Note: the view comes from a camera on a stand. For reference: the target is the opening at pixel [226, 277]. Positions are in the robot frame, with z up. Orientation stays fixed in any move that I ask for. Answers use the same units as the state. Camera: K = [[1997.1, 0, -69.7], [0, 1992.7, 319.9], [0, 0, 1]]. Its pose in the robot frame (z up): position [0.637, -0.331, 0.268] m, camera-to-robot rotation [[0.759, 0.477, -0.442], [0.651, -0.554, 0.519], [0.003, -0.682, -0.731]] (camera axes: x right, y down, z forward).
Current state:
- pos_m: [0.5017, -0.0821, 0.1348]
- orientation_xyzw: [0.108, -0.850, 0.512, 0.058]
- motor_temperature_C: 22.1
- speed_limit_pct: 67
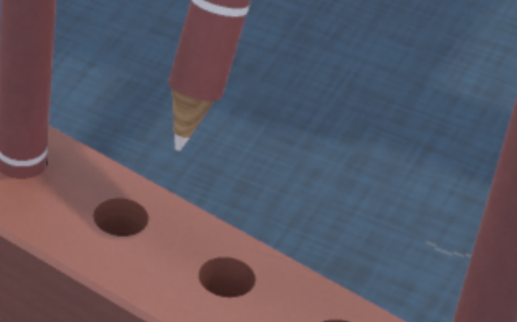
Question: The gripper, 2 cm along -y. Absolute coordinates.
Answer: [0.5017, -0.1021, 0.1348]
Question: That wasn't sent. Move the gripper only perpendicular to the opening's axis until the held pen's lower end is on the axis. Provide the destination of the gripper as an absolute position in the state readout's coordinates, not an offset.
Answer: [0.5165, -0.0855, 0.1348]
